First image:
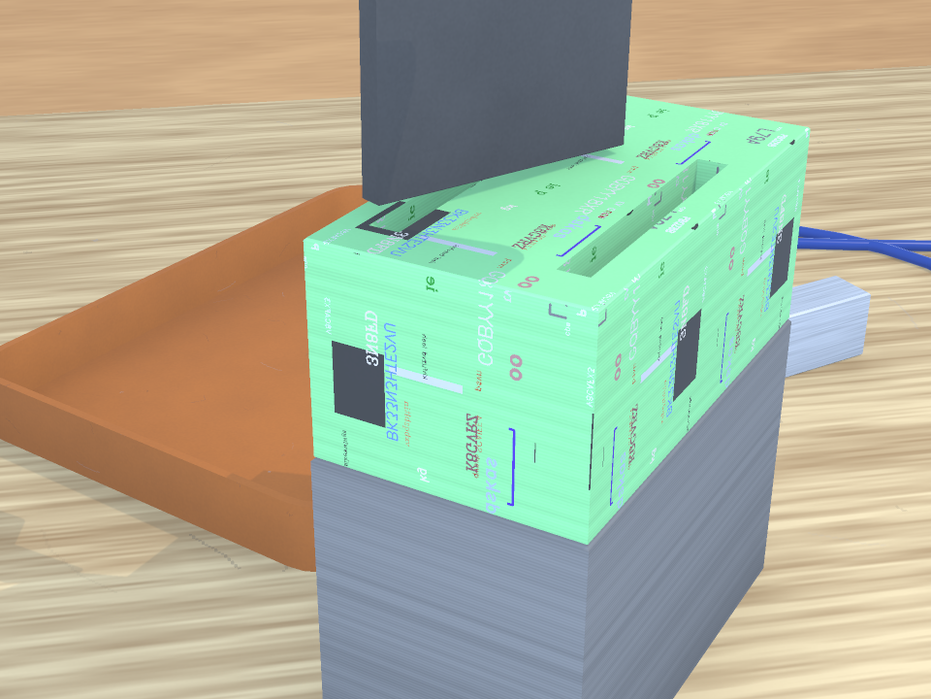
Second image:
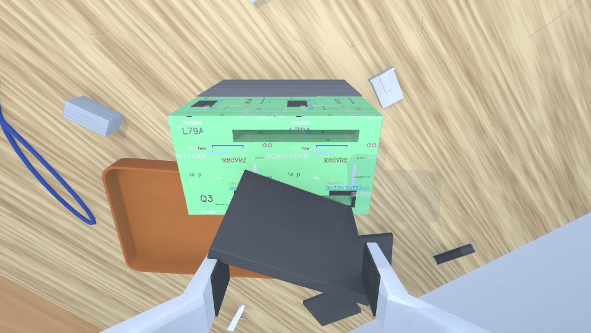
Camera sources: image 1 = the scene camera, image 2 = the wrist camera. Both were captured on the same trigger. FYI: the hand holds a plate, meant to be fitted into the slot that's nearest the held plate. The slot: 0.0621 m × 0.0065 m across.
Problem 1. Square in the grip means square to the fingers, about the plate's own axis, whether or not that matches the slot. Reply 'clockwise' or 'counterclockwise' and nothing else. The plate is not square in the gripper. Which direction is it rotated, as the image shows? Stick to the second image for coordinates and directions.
clockwise
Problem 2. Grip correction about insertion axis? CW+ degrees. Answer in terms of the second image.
-21°
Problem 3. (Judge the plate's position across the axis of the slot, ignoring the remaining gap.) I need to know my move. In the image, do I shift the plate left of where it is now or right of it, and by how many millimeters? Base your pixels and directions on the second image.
Left of it, 1.2 mm
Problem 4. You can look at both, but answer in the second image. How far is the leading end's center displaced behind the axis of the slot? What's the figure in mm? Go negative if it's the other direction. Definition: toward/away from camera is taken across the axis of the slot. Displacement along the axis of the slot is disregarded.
-7.2
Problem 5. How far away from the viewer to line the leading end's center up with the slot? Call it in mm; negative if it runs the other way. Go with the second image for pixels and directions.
7.2
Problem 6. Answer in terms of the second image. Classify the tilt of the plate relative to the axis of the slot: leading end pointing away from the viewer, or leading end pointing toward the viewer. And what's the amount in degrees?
Toward, 1°
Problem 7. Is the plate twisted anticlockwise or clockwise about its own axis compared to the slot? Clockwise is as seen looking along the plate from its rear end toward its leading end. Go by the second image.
Clockwise
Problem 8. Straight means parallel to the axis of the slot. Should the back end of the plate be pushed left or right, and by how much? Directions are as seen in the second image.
Right, 2°
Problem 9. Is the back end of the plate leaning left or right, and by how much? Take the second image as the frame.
Left, 2°
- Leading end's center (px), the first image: (500, 170)
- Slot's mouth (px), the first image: (470, 175)
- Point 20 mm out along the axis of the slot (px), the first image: (470, 75)
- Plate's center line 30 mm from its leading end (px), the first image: (503, 13)
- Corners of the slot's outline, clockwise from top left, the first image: (368, 225), (530, 127), (557, 132), (399, 232)
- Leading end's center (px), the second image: (298, 192)
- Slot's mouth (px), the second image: (295, 200)
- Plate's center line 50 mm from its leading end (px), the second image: (294, 266)
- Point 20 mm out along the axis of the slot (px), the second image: (295, 223)
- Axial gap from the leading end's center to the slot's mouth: 2.7 mm
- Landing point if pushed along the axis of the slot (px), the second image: (297, 189)
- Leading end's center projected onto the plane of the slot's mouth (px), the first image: (499, 183)
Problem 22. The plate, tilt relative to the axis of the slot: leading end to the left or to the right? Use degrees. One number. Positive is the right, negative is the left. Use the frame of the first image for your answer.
0
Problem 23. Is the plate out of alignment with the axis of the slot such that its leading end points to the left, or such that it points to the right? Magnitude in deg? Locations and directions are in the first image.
0°
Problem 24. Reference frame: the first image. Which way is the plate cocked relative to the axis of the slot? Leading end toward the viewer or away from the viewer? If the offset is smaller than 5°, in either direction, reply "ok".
ok
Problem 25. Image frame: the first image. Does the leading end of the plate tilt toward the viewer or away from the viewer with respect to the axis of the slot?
Toward
